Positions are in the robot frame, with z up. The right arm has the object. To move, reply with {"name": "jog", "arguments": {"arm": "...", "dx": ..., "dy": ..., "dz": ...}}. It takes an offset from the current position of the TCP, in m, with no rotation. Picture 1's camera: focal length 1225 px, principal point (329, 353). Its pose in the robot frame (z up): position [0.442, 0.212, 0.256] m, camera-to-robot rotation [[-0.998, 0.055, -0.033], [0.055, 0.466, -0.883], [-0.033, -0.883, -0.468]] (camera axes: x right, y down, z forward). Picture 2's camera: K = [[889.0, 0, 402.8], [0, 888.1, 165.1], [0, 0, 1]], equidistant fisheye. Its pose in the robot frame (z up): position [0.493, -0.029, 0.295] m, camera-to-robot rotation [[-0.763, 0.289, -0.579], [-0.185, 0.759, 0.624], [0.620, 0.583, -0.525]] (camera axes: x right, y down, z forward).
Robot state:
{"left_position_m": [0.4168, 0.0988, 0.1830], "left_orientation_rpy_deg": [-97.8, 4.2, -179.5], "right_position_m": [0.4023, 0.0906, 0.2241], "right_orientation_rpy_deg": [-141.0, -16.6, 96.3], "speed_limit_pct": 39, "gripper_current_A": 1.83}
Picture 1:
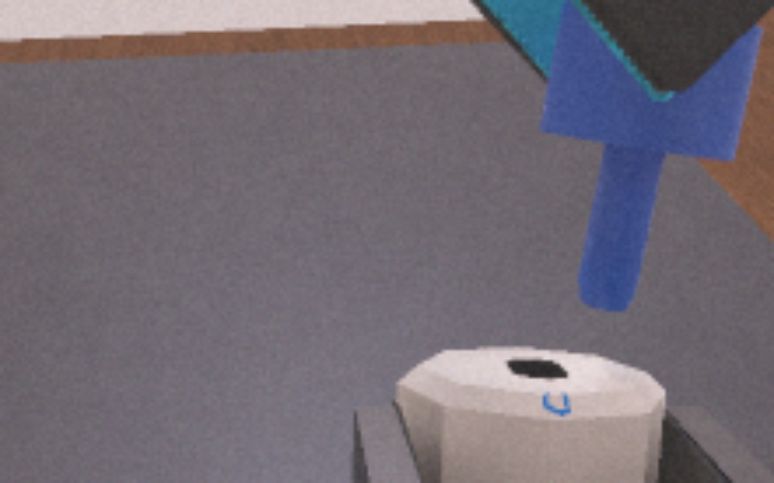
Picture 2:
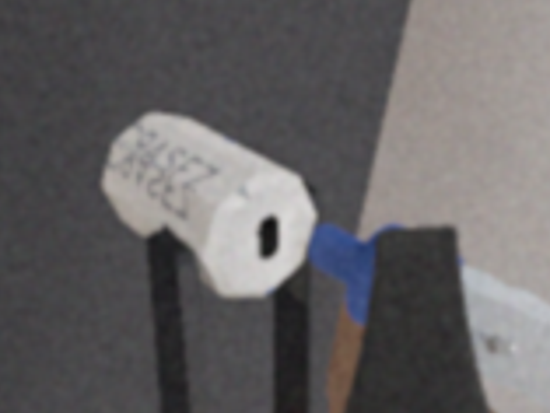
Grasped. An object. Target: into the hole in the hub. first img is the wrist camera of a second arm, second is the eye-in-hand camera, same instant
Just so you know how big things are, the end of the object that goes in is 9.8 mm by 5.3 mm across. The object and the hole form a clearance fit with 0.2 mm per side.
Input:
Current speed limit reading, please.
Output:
39%
